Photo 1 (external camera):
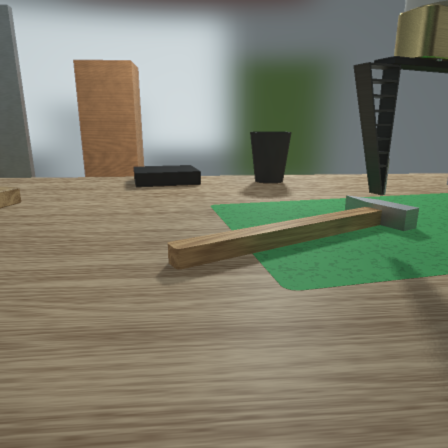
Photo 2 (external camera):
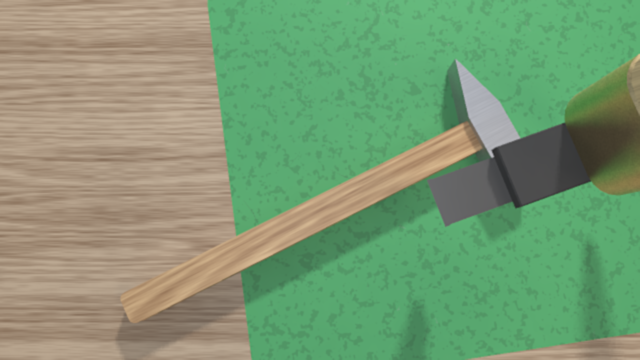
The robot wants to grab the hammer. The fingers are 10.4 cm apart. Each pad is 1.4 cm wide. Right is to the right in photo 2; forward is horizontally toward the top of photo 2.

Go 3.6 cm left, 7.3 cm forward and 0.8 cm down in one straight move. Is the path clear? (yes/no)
yes
